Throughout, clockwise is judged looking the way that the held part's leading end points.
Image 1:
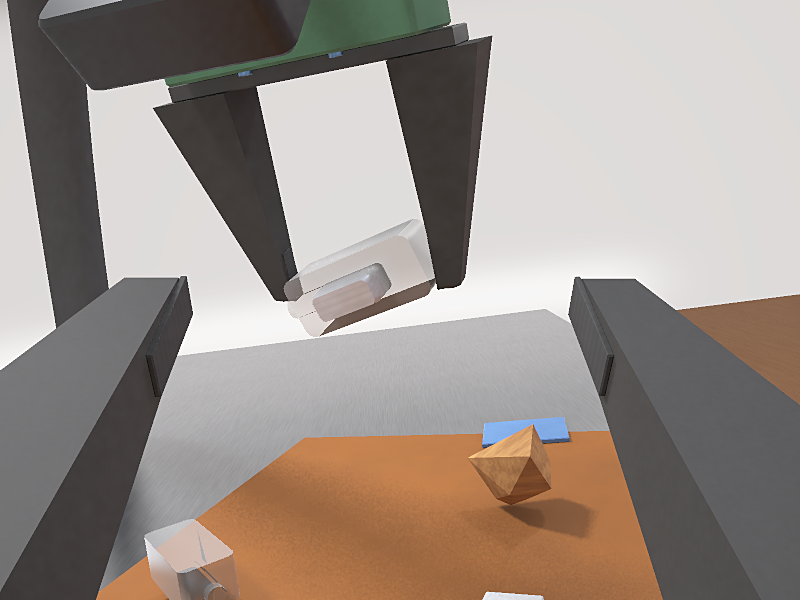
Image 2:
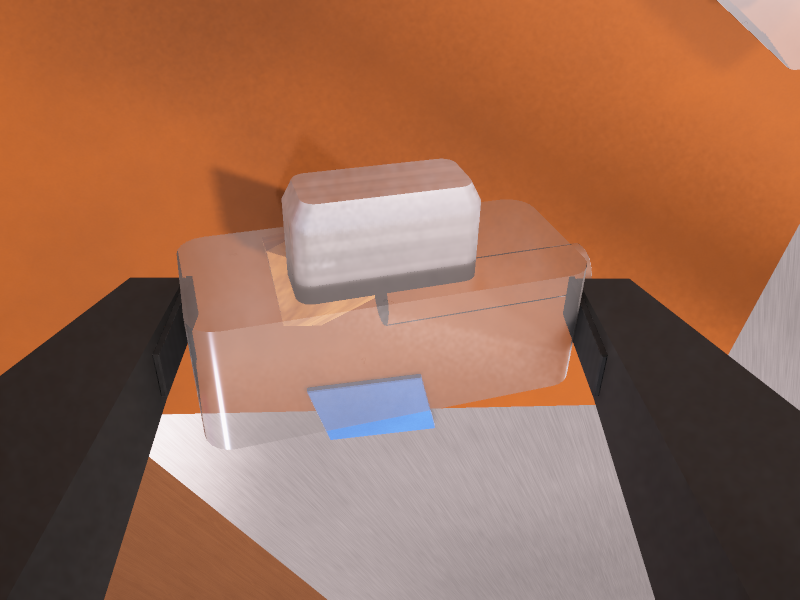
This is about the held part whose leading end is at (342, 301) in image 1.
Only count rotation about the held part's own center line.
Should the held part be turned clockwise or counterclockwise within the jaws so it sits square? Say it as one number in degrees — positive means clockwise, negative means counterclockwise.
-16
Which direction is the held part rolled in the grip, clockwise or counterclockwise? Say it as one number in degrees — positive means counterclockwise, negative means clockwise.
-16
